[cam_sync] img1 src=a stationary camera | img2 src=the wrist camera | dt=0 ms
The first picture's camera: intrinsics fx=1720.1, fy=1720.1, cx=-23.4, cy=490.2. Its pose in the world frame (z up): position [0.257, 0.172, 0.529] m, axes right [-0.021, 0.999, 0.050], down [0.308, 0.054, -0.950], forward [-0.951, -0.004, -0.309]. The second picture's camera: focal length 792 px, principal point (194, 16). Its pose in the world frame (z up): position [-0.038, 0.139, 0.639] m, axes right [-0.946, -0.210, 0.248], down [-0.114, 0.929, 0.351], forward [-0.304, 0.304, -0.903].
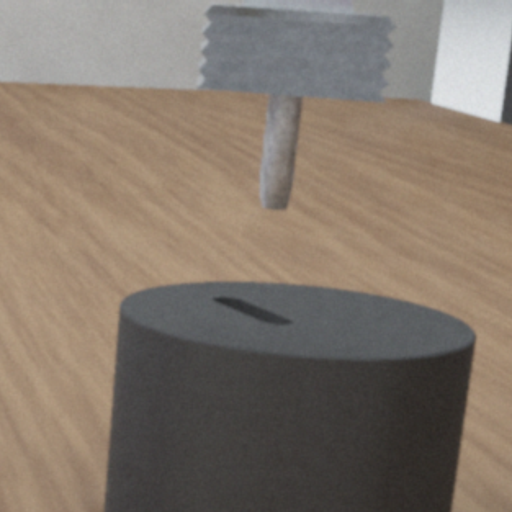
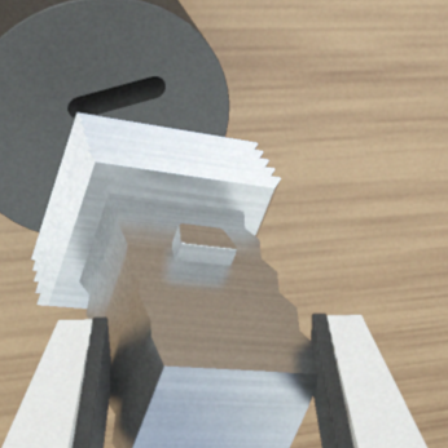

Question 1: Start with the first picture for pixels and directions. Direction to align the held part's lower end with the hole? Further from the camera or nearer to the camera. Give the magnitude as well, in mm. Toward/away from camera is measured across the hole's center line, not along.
further, 0.8 mm
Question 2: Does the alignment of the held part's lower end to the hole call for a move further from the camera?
yes
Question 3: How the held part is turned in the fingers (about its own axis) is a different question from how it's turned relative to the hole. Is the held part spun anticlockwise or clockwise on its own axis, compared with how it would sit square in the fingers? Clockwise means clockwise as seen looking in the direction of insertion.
clockwise
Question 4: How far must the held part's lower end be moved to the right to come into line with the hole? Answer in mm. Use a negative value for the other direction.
-2.1
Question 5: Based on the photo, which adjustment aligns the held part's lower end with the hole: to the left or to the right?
left
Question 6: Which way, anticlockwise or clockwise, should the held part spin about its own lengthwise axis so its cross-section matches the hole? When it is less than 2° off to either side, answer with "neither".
anticlockwise
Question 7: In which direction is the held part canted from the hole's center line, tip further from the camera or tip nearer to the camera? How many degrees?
nearer, 1°
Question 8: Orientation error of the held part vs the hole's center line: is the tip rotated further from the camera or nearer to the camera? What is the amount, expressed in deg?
nearer, 1°
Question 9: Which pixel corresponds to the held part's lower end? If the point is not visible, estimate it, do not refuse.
(273, 203)
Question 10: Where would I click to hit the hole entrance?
(251, 310)
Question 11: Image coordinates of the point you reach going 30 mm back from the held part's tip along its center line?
(291, 46)
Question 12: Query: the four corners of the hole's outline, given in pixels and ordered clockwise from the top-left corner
(206, 297), (234, 296), (299, 323), (270, 324)
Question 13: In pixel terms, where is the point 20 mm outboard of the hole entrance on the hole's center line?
(261, 211)
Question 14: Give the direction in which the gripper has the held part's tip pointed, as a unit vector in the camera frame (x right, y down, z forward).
[-0.07, 0.96, 0.29]
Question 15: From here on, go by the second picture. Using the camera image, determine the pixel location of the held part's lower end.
(126, 146)
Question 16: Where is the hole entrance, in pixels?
(117, 97)
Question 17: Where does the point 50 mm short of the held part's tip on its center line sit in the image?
(180, 292)
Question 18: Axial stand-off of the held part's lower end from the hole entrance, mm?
21.8 mm
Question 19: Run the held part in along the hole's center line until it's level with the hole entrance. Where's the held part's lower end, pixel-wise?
(111, 103)
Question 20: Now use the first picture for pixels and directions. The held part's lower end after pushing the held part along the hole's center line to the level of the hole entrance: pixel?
(262, 312)
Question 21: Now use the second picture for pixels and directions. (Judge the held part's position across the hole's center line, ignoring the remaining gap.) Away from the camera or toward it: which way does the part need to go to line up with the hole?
toward
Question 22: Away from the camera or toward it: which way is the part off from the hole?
away
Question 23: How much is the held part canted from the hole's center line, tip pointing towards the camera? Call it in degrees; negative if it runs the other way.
1
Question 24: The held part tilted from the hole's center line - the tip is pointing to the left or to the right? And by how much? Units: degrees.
left, 1°
